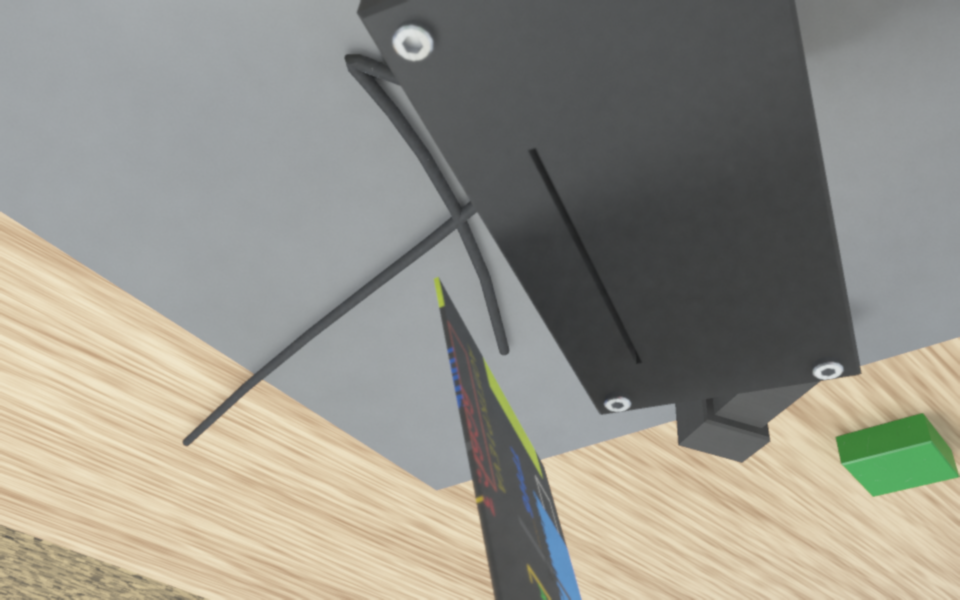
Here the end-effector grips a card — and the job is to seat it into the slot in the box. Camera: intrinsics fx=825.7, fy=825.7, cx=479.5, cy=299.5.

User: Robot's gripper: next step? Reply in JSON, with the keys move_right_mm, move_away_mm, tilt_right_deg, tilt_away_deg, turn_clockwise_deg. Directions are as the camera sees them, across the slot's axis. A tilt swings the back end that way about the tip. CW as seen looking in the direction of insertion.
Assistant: {"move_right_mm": 15.7, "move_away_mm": -23.3, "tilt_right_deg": -14, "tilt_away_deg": 12, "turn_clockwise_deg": -3}
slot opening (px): (592, 270)
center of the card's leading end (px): (495, 382)
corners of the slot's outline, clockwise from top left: (530, 155), (538, 153), (640, 359), (634, 360)
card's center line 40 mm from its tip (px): (542, 574)
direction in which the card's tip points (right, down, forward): [-0.16, -0.61, 0.77]
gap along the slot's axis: 0.007 m
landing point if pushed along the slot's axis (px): (498, 349)
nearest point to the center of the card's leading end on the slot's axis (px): (592, 305)
